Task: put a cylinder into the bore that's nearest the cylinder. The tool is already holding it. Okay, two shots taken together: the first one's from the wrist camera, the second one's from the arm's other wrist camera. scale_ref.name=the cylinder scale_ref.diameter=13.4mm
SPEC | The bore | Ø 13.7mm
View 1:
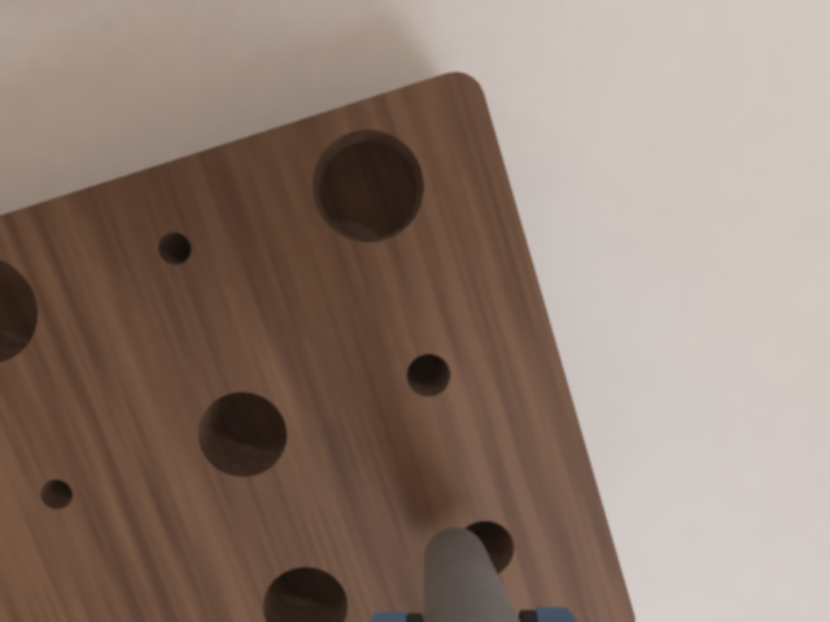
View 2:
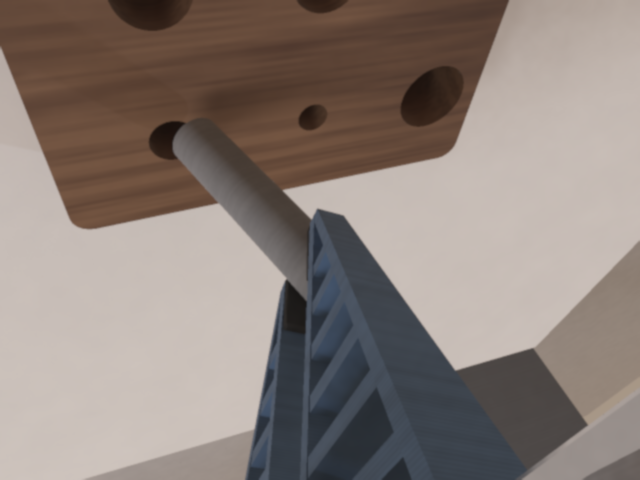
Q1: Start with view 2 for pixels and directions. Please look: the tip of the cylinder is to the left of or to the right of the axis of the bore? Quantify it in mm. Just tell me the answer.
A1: 5.7 mm right
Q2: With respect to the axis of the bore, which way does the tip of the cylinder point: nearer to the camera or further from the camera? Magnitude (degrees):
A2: 4° nearer
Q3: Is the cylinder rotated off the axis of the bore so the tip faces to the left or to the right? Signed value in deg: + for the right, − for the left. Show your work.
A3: Tip at (195, 139)
30 mm back along its center line: (260, 208)
If it were straight, that would be at (224, 219)
The difference has a component of 38.6 px to the right
At about 4.25 px/mm, that's 38.6 / 4.25 = 9.1 mm
Its rear end leans asin(9.1 / 30) = 18° that way, so its tip points to the left
=> -18
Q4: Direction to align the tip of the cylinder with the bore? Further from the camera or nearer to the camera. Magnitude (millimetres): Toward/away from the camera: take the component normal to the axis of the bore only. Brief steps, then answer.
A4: View 2: tip at (195, 139), bore at (173, 141)
View 1: tip at (455, 560), bore at (484, 549)
Let g be the gap along the axis, d the offset away from view 2's camera, and s the offset to the right in view 2
s ≈ 5.7 mm
In view 2 it looks 1.2 mm out along the axis: 0.63 g + 0.78 d - 0.02 s = 1.2
In view 1 it looks -6.5 mm across the axis (right is positive): 0.99 d - 0.14 s = -6.5
Solving: g = 9.2 mm, d = -5.8 mm
=> 5.8 mm further
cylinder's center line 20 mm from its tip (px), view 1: (460, 582)
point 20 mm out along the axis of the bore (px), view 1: (500, 599)
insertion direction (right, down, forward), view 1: [-0.04, -0.13, 0.99]
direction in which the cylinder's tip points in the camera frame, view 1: [0.03, 0.17, 0.98]
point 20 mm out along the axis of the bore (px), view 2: (188, 188)
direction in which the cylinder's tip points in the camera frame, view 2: [-0.63, -0.63, 0.46]
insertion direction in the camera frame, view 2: [-0.36, -0.73, 0.59]
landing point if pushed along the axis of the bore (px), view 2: (188, 119)
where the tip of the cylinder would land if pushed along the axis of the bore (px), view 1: (450, 539)
